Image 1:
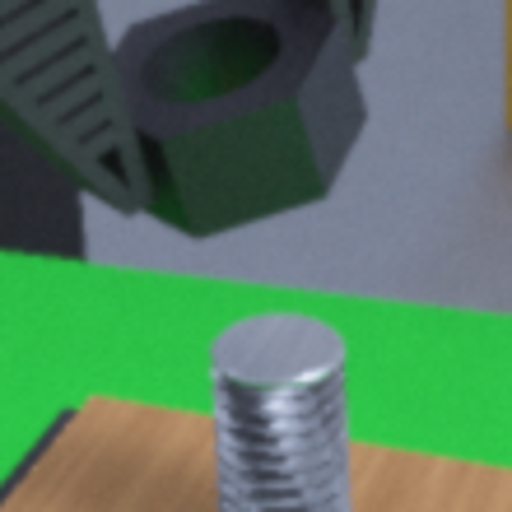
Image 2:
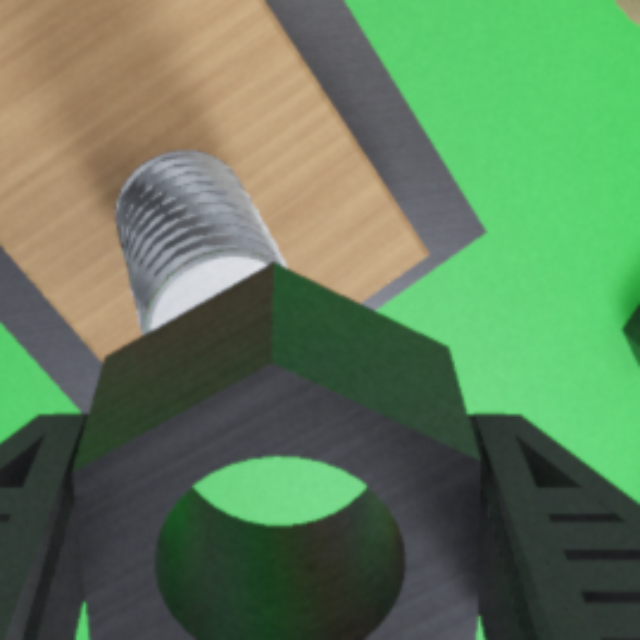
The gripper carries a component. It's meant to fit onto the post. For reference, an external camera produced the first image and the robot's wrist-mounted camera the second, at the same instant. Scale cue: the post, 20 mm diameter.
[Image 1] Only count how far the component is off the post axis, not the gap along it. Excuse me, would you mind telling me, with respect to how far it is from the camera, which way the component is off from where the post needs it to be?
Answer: Too far from the camera
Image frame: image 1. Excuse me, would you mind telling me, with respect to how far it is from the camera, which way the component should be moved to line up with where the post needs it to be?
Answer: Nearer the camera
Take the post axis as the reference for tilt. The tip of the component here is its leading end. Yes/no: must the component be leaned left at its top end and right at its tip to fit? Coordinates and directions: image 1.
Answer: no
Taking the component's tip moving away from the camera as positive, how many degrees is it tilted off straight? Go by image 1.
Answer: 7°
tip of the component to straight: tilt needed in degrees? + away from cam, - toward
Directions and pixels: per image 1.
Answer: -7°
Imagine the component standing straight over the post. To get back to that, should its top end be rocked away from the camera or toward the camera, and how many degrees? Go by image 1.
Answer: Away from the camera, 7 degrees.
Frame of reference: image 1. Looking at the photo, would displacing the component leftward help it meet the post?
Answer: No
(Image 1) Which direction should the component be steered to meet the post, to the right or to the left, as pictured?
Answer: It should be steered to the right.
